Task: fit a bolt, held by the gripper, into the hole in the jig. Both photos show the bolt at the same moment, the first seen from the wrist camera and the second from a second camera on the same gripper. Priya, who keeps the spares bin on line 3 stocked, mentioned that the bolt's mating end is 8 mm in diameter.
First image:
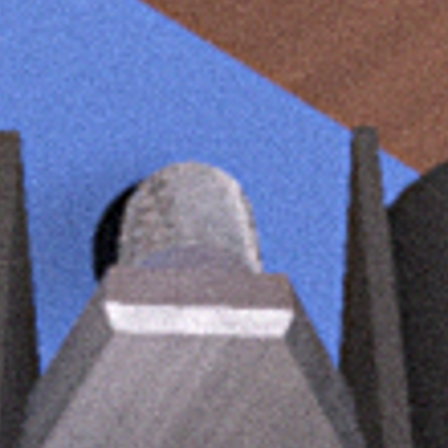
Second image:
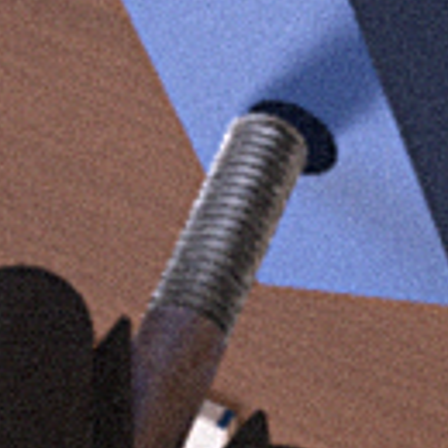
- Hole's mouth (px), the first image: (169, 253)
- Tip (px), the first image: (189, 224)
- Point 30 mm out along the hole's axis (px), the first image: (233, 326)
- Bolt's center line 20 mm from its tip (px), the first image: (190, 302)
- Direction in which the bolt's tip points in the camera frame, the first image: [0.02, -0.07, 1.00]
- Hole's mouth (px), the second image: (291, 138)
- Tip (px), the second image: (268, 141)
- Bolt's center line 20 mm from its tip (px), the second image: (198, 302)
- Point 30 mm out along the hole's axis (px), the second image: (137, 376)
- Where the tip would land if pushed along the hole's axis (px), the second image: (271, 136)
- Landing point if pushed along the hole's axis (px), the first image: (188, 223)
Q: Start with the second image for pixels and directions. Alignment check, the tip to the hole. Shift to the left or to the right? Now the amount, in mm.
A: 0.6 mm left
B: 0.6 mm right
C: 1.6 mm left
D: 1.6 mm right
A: D
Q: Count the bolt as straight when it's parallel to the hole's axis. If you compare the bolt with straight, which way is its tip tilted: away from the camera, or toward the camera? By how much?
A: Away from the camera, 4.0 degrees
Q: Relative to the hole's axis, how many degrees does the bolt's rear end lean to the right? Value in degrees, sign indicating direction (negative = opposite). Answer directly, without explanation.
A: +7.4
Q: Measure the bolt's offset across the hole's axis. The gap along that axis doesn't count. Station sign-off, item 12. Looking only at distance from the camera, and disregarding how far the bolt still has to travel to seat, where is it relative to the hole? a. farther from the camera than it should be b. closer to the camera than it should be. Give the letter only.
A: a
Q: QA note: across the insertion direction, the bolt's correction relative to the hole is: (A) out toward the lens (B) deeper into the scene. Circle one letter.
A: A
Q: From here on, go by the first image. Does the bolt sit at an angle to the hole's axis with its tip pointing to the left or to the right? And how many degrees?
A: 6.1° right
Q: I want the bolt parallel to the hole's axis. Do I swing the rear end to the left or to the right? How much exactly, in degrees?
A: 6.1° right
